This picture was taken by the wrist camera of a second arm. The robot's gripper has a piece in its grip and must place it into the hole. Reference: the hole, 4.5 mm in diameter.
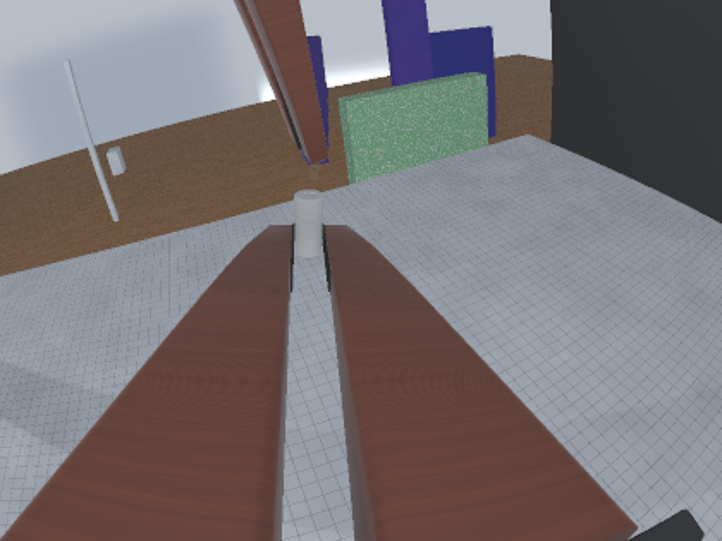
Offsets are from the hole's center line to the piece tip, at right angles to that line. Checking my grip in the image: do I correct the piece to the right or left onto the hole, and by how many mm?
Left, 2 mm
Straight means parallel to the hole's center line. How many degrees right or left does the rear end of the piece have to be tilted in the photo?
3° right.
